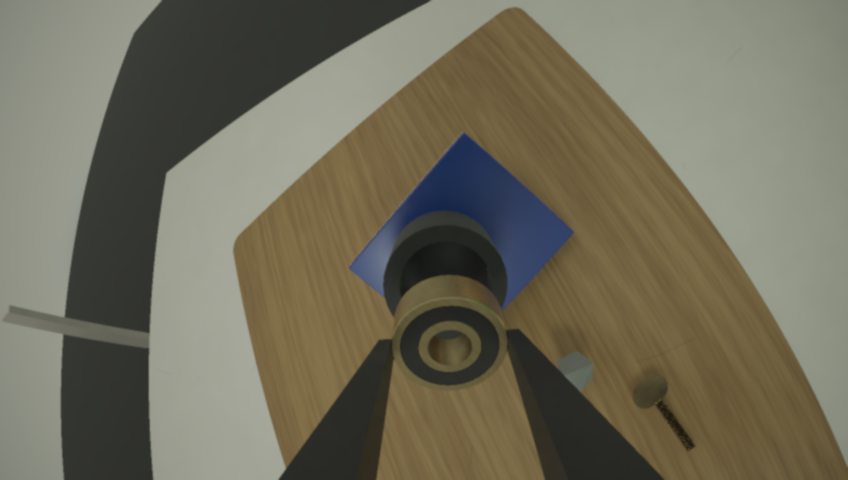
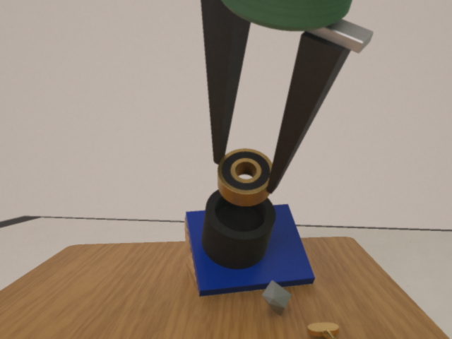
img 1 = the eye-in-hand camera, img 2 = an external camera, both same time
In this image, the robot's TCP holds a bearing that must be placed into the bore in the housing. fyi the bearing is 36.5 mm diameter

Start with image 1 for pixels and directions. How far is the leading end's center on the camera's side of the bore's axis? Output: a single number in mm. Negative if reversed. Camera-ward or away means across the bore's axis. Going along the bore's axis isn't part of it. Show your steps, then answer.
Image 1: leading end at (448, 323), bore at (445, 286)
Image 2: leading end at (244, 183), bore at (240, 210)
Let g be the gap along the axis, d the offset away from image 1's camera, and s the offset to the right in image 1
s ≈ -0.1 mm
In image 1 it looks 12.3 mm out along the axis: 0.32 g + 0.95 d = 12.3
In image 2 it looks 18.6 mm out along the axis: 0.66 g - 0.69 d - 0.3 s = 18.6
Solving: g = 30.8 mm, d = 2.6 mm
Answer: -2.6
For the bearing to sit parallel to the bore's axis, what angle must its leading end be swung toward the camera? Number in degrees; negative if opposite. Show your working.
If it were straight, the bearing would be seen about 23° from end-on
It's seen about 33° from end-on
Its rear end leans 33 - 23 = 10° away from the camera, so its leading end points toward the camera
Answer: -10
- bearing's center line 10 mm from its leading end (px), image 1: (449, 340)
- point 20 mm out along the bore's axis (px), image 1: (447, 304)
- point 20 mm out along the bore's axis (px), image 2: (244, 192)
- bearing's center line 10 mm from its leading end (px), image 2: (245, 174)
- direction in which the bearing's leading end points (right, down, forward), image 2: [-0.01, 0.60, 0.80]
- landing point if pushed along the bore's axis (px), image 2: (238, 213)
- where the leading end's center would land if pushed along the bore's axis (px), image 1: (445, 292)
